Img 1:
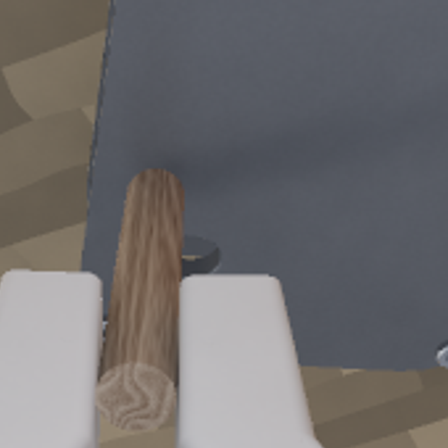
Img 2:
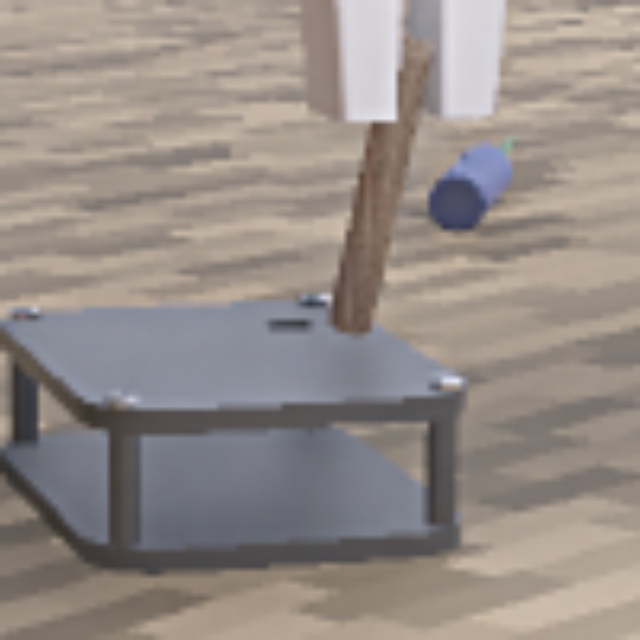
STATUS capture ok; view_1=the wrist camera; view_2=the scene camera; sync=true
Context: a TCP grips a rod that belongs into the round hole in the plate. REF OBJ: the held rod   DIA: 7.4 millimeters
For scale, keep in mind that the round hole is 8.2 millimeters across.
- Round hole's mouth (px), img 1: (190, 258)
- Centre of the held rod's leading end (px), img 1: (155, 195)
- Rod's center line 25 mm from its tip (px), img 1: (147, 275)
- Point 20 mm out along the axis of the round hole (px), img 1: (191, 368)
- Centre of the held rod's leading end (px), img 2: (349, 323)
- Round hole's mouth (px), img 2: (288, 324)
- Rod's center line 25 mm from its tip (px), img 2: (378, 193)
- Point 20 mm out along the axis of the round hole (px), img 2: (290, 208)
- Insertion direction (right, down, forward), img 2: [-0.02, 0.97, 0.23]
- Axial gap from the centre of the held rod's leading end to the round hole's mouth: 2.6 mm
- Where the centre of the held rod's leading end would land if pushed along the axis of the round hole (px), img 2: (349, 338)
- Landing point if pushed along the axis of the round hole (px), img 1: (155, 181)
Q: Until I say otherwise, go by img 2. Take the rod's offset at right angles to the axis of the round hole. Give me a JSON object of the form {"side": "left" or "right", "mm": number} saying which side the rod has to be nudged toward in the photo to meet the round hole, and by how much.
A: {"side": "left", "mm": 10.4}
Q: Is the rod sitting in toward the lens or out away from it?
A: in
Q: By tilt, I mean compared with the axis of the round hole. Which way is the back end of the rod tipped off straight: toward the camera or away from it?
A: The back end is tipped toward the camera.
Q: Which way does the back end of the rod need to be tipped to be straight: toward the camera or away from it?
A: The back end needs to be tipped away from the camera.
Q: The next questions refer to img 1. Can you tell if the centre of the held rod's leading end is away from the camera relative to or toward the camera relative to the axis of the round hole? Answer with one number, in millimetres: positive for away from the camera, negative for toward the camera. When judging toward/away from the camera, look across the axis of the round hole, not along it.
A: -14.4
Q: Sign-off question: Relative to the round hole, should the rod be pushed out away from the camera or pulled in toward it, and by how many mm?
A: Out away from the camera, 14.4 mm
